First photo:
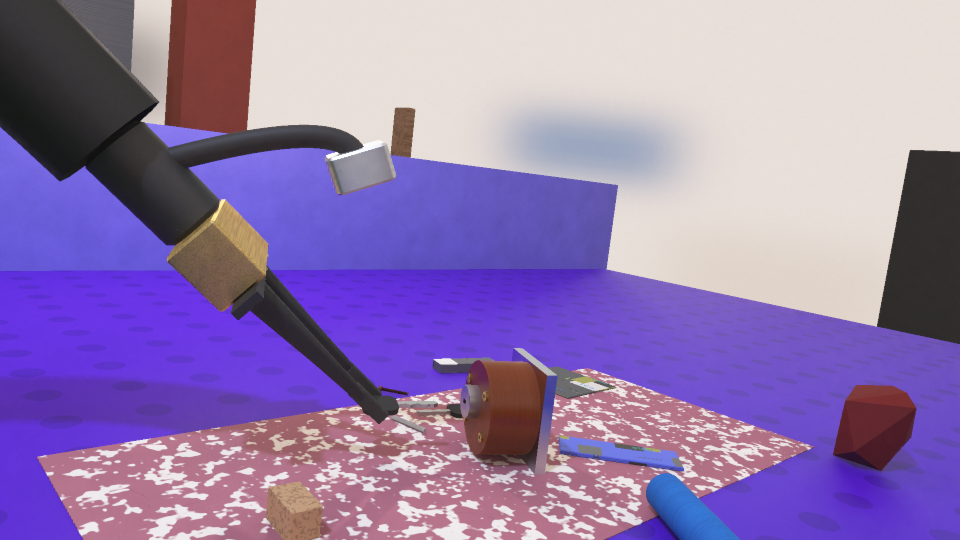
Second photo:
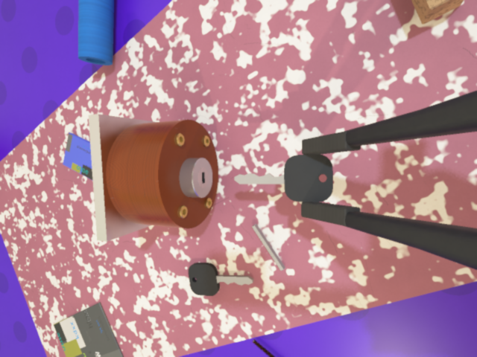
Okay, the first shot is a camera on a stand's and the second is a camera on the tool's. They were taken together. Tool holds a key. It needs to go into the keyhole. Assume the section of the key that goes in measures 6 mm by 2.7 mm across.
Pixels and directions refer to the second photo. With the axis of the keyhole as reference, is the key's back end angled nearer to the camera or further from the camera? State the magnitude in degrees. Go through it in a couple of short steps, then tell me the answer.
If it were straight, the key would be seen about 66° from end-on
It's seen about 68° from end-on
Its back end leans 68 - 66 = 2° further from the camera, so its tip points nearer to the camera
Final answer: Further, 2 degrees
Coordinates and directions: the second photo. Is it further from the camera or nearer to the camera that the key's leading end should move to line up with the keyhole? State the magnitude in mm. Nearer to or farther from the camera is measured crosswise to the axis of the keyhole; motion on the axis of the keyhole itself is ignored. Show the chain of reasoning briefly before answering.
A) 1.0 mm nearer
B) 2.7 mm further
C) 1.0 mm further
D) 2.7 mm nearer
The second photo: tip at (235, 178), keyhole at (203, 177)
The first photo: tip at (437, 404), keyhole at (464, 401)
Let g be the gap along the axis, d the offset away from the second photo's camera, and s the offset downward in the second photo
s ≈ 0.3 mm
In the second photo it looks 17.8 mm out along the axis: 0.86 g + 0.51 d = 17.8
In the first photo it looks 2.3 mm across the axis (down is positive): 0.91 d - 0.42 s = 2.3
Solving: g = 19.1 mm, d = 2.7 mm
Final answer: D
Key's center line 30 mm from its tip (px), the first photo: (394, 405)
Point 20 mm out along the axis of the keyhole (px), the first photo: (436, 400)
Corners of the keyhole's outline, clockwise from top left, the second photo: (201, 172), (204, 172), (204, 183), (202, 183)
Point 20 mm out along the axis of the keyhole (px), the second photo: (235, 178)
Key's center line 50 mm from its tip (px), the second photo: (329, 178)
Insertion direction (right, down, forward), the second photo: [-0.92, -0.01, 0.39]
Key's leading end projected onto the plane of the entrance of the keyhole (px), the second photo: (205, 178)
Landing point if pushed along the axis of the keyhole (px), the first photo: (463, 404)
